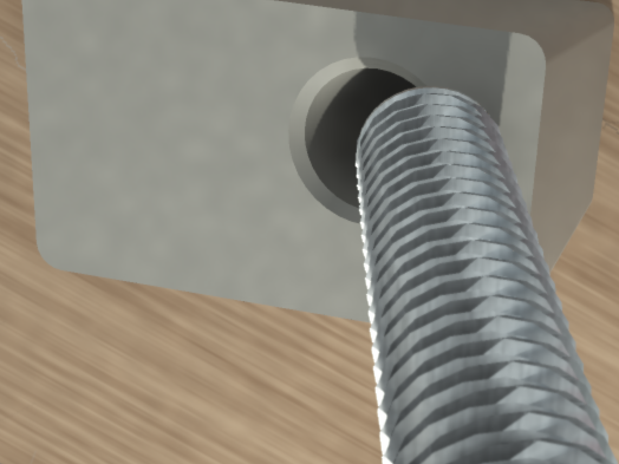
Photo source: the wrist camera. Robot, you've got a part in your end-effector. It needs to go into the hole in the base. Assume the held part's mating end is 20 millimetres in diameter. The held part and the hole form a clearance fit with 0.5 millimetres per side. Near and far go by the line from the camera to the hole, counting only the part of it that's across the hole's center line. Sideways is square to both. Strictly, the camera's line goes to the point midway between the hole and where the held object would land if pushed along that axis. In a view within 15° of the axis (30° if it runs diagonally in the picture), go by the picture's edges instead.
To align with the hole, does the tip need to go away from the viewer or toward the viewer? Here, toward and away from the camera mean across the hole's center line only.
Away
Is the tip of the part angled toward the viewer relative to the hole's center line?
No
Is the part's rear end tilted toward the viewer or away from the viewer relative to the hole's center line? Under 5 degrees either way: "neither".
Toward
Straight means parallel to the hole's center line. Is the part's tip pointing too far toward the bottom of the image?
No
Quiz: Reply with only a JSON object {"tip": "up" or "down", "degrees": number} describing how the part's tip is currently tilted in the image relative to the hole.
{"tip": "up", "degrees": 25}
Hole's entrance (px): [369, 143]
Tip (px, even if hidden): [429, 150]
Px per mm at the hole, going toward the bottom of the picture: 7.1
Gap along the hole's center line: 5.9 mm
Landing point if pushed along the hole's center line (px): [441, 142]
